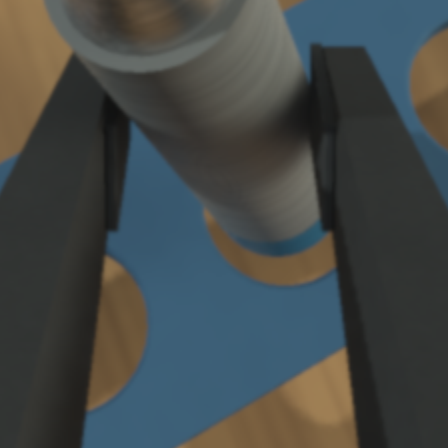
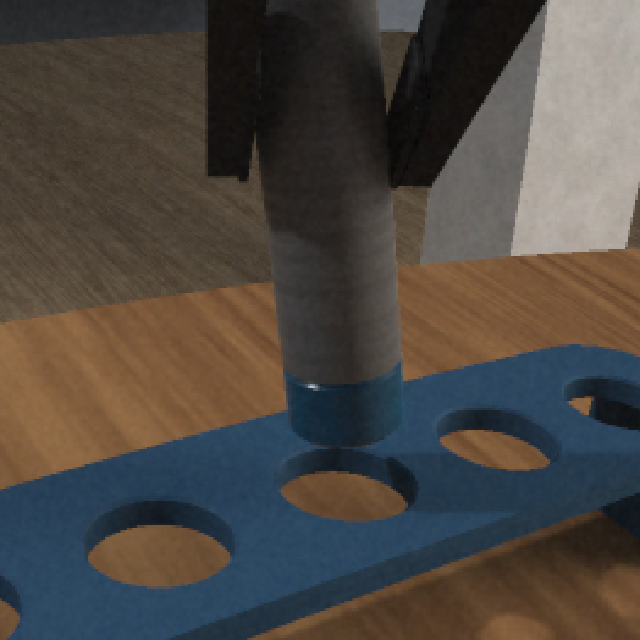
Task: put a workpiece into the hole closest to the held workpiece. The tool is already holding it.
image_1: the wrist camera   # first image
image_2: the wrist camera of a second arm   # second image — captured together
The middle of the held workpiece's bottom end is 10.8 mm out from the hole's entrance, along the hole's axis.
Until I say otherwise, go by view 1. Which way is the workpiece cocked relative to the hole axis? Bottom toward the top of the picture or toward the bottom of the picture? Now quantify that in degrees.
0°
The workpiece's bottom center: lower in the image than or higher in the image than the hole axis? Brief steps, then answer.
Bottom at (278, 189), hole at (283, 201)
Gap along the axis ≈ 10.8 mm
Pushed straight in, it lands at (275, 206)
Its miss has a component of 4.5 px toward the bottom of the picture
Scale that way ≈ 7.47 px/mm
Offset = 4.5 / 7.47 = 0.6 mm
Final answer: Lower
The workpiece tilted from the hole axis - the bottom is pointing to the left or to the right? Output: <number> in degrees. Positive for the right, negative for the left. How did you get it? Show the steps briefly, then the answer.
Bottom at (278, 189)
50 mm back along its center line: (213, 79)
If it were straight, that would be at (297, 80)
The difference has a component of 83.2 px to the left
At about 10.13 px/mm, that's 83.2 / 10.13 = 8.2 mm
Its back end leans asin(8.2 / 50) = 9° that way, so its bottom points to the right
Final answer: +9
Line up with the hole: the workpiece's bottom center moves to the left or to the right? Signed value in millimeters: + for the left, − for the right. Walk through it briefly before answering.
Bottom at (278, 189), hole at (283, 201)
Gap along the axis ≈ 10.8 mm
Pushed straight in, it lands at (275, 206)
Its miss has a component of 7.8 px to the left
Scale that way ≈ 7.34 px/mm
Offset = 7.8 / 7.34 = 1.1 mm
Final answer: -1.1
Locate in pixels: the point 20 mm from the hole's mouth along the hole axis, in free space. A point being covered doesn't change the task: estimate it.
(289, 168)
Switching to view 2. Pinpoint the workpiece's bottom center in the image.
(346, 422)
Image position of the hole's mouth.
(346, 480)
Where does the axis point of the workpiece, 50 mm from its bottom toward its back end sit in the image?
(317, 95)
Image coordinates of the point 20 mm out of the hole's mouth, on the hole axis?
(359, 366)
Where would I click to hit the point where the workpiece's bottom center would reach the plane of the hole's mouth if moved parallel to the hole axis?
(339, 482)
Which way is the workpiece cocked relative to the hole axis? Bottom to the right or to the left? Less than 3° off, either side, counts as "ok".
Right
